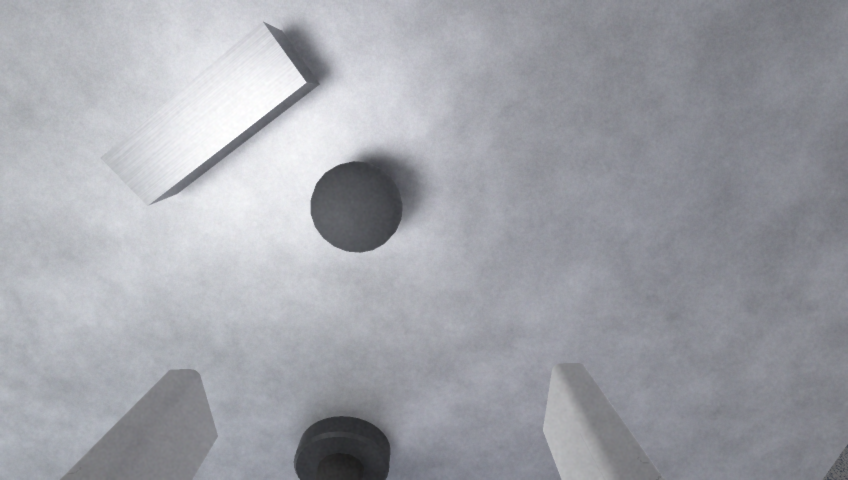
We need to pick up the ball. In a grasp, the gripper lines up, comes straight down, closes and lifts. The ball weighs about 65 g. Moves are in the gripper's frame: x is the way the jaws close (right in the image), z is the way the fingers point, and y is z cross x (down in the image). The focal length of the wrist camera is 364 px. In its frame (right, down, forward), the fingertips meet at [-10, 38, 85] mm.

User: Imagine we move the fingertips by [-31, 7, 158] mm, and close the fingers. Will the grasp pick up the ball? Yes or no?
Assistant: Yes
